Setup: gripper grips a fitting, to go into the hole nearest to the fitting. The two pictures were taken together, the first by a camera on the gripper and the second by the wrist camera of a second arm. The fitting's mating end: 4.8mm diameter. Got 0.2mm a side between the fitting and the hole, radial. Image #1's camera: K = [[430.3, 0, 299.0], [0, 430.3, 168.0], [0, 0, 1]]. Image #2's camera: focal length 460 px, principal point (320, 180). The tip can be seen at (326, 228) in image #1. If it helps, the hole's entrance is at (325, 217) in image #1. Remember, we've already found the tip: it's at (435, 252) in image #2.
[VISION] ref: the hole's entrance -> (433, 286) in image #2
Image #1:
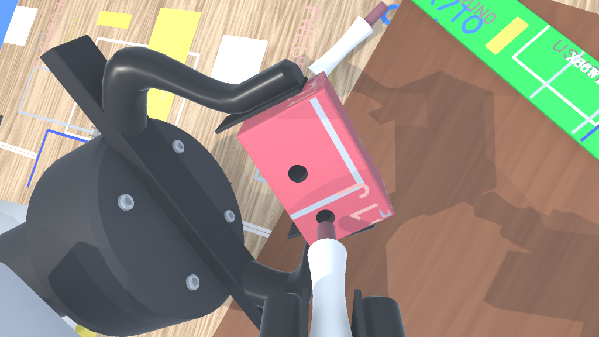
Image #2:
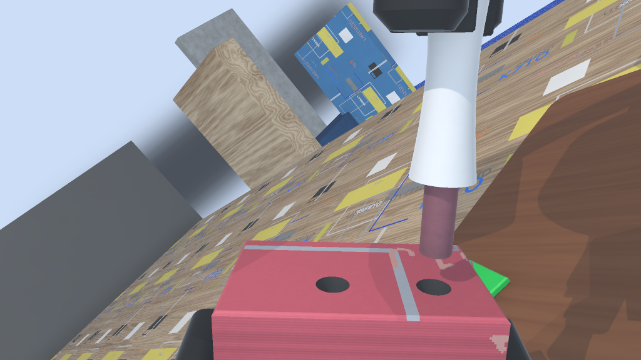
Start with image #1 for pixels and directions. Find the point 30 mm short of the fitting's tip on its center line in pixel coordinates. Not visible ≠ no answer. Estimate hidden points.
(329, 311)

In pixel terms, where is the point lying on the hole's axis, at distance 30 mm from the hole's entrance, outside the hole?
(328, 292)

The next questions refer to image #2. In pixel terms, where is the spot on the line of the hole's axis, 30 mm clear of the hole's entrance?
(451, 86)

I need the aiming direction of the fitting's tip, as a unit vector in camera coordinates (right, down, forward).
[-0.02, 0.97, 0.26]

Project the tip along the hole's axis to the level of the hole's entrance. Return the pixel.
(432, 286)

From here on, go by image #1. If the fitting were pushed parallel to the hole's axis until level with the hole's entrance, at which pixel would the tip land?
(325, 217)

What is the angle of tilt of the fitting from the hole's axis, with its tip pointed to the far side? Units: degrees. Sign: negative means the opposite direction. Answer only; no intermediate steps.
0
